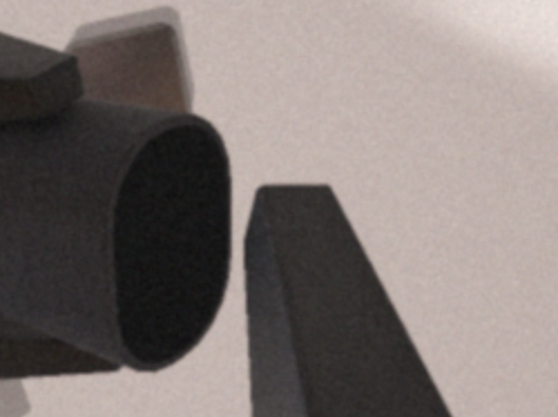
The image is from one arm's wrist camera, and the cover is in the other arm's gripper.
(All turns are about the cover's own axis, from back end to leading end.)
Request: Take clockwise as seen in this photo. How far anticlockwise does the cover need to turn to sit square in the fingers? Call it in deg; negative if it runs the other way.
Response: 10
